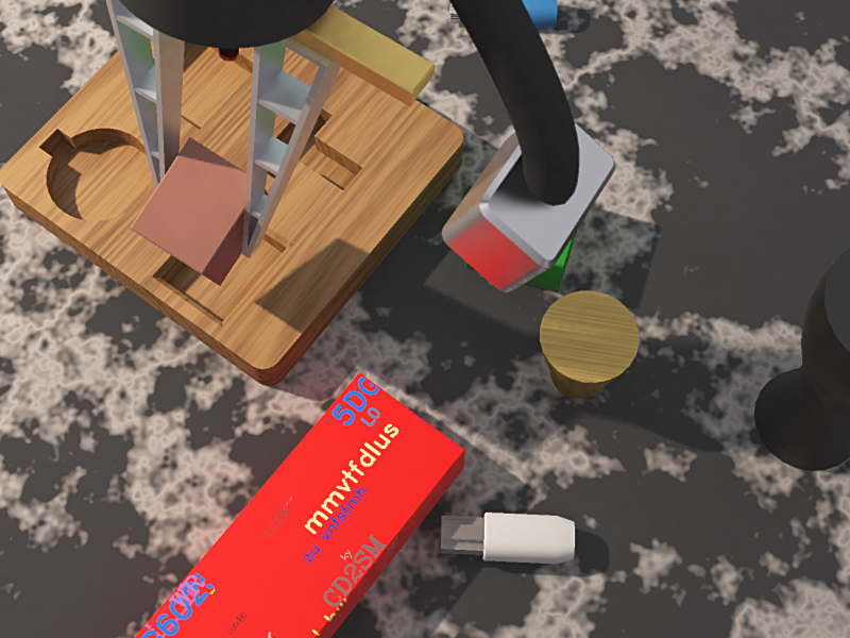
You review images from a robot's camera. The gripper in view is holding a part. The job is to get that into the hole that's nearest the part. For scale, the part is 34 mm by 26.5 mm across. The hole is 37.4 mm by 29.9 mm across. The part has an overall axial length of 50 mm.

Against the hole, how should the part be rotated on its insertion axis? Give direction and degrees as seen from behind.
Clockwise 5°

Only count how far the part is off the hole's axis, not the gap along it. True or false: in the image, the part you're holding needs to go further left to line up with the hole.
True

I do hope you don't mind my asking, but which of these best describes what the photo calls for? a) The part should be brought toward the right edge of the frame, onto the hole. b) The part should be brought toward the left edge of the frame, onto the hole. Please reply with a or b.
b

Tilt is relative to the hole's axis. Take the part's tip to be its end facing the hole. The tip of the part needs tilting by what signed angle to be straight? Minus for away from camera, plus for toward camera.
+20°

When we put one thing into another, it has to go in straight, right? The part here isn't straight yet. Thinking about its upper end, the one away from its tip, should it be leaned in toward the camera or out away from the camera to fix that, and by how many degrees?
Out away from the camera, 20 degrees.

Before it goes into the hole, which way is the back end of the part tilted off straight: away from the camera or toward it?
The back end is tilted 20° toward the camera.

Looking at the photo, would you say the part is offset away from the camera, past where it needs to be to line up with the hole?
No

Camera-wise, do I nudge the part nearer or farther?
farther
